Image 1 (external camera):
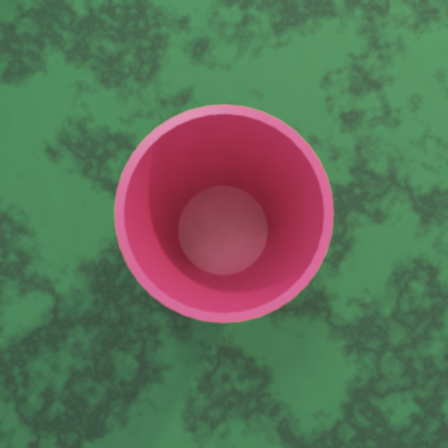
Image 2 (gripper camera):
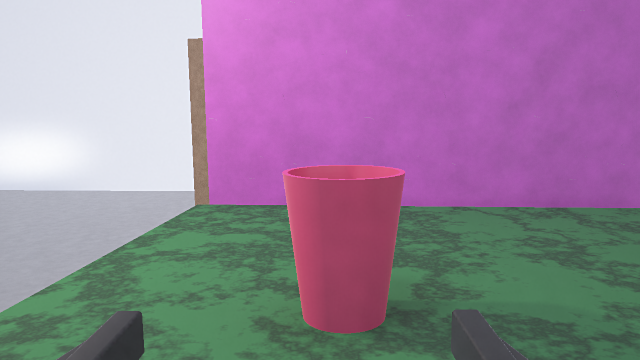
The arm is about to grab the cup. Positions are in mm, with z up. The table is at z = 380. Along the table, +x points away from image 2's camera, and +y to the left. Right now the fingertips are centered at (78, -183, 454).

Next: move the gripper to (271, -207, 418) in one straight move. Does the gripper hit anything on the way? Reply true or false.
false

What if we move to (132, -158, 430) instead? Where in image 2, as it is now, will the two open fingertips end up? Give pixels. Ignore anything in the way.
(134, 328) and (360, 327)

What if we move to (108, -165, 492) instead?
(120, 202) and (385, 200)

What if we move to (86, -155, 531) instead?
(50, 93) and (362, 90)

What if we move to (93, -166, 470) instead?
(107, 270) and (391, 268)
